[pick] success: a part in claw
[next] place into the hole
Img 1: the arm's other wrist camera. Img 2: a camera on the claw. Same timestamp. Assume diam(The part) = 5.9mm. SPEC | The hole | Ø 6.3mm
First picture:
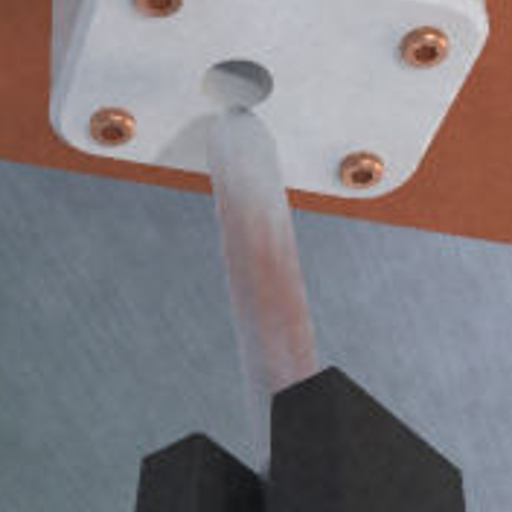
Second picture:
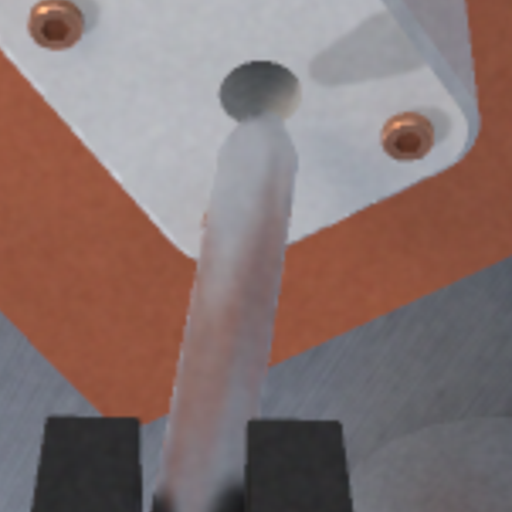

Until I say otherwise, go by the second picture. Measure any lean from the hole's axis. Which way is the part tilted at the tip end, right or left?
Right
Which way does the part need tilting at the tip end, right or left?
Left
